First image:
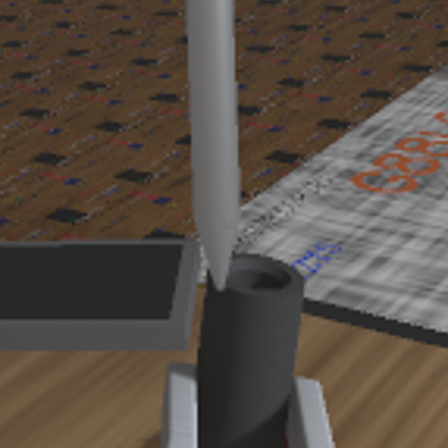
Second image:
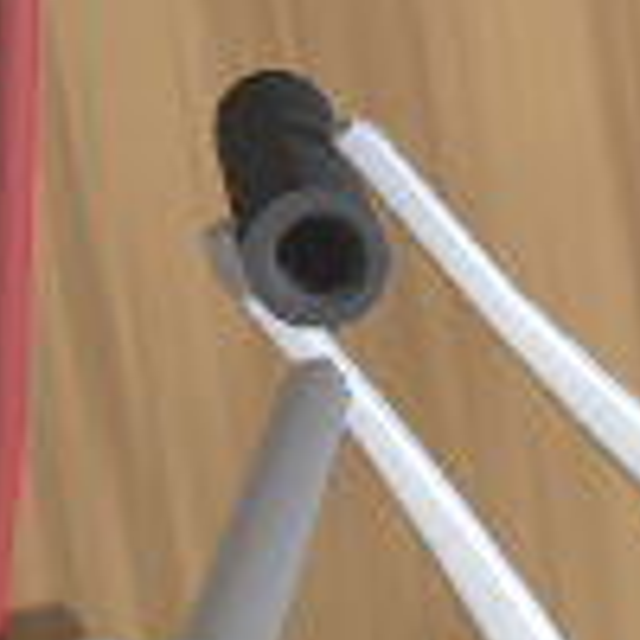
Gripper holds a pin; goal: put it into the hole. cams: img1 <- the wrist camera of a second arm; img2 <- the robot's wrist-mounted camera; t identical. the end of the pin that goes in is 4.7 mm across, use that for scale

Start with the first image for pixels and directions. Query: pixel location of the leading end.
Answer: (219, 289)
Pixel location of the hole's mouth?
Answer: (256, 274)
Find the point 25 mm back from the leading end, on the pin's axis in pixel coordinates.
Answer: (210, 40)
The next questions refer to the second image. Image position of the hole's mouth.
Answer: (316, 259)
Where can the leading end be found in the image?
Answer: (326, 360)
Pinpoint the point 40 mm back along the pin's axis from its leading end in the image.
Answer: (250, 577)
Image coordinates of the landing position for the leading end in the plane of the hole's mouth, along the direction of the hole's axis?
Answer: (326, 358)
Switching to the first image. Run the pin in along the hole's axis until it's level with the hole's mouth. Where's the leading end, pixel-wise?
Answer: (219, 294)
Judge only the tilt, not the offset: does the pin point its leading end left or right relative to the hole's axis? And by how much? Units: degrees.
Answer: Right, 9°
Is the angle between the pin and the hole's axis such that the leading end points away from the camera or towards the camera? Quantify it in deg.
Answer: Towards, 8°
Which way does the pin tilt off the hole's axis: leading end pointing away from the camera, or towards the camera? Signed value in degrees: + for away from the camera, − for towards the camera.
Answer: -8
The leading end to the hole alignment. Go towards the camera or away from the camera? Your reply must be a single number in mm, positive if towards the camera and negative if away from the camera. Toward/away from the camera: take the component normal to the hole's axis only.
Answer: -6
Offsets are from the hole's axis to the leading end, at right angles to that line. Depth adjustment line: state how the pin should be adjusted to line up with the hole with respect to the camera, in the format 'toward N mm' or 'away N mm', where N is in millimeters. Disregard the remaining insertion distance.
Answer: away 6 mm
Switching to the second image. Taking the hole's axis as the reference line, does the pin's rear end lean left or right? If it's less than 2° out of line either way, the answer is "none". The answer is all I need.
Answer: Left
